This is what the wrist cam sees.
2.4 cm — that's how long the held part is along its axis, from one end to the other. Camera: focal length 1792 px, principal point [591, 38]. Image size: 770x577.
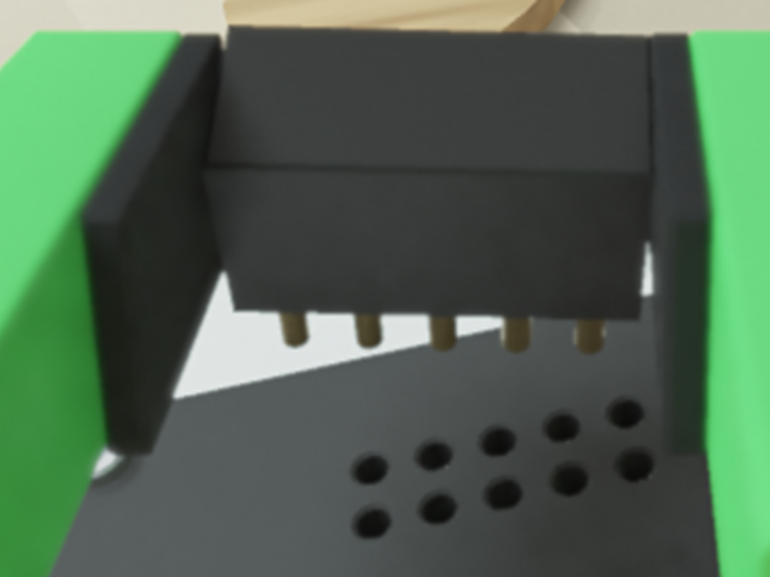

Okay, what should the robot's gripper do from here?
Tilt the held part's back end 8° left and 13° away from the camera, pivoting on its leading end. Roll it 8° counterclockwise, as seen from its back end. Then slide it straight in.
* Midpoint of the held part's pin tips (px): [445, 308]
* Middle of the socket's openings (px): [501, 466]
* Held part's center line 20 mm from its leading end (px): [436, 134]
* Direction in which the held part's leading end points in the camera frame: [-0.04, 0.65, 0.76]
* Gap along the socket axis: 18.0 mm
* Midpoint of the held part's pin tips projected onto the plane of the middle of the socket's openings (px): [498, 465]
